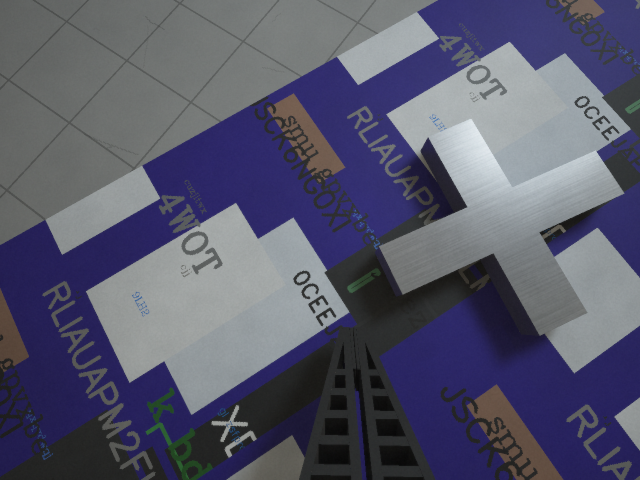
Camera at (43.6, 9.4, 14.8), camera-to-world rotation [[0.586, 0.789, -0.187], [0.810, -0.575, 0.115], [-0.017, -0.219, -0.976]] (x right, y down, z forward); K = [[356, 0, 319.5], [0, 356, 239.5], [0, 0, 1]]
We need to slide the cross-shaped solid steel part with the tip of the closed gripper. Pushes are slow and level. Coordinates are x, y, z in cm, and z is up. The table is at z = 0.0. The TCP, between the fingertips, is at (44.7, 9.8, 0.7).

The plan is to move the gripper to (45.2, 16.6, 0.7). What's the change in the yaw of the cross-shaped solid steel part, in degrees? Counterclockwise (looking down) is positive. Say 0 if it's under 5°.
0

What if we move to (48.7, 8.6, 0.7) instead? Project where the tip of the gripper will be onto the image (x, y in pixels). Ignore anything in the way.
(391, 454)
